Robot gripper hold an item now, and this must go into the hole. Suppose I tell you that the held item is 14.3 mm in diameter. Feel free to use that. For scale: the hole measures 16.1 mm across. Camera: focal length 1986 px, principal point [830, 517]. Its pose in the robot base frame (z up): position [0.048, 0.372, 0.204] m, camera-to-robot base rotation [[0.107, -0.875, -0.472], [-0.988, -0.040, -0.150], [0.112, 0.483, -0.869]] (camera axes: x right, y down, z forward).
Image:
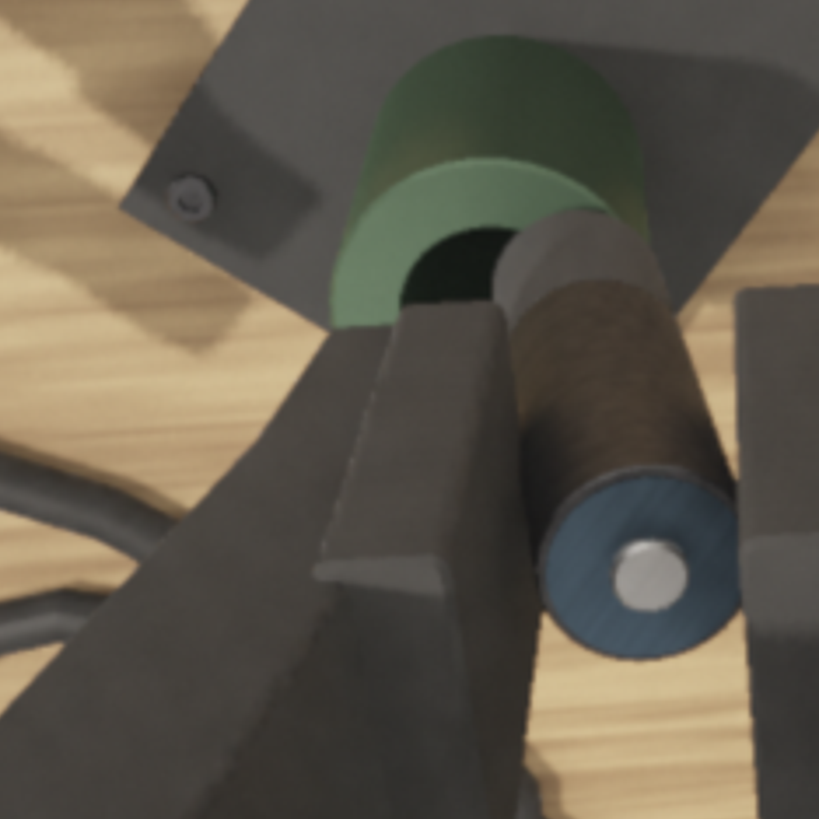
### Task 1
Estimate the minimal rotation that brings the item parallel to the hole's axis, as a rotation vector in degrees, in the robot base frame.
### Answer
[-5, -2, 0]
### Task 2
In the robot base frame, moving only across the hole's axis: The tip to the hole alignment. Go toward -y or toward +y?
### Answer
+y
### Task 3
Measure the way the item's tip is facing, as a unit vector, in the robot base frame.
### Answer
[-0.03, 0.09, -1.00]
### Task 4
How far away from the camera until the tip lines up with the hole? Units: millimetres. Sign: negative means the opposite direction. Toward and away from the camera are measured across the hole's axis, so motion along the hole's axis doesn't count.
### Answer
3.1
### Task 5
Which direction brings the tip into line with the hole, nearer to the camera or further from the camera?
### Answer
further
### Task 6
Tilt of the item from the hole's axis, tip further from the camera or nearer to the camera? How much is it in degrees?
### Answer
2.0° further
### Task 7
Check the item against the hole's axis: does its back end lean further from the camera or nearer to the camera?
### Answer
nearer
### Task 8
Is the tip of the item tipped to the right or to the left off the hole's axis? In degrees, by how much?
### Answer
4.9° left
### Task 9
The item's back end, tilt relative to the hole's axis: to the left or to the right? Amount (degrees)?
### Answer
4.9° right
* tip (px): [577, 289]
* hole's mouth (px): [494, 314]
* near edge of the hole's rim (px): [496, 226]
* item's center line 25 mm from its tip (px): [607, 408]
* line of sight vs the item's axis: 21.2°
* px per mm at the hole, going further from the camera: 10.8
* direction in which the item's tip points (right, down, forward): [-0.20, -0.45, 0.87]
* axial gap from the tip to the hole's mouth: 0.7 mm
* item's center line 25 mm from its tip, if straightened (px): [578, 417]
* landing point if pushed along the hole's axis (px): [577, 285]
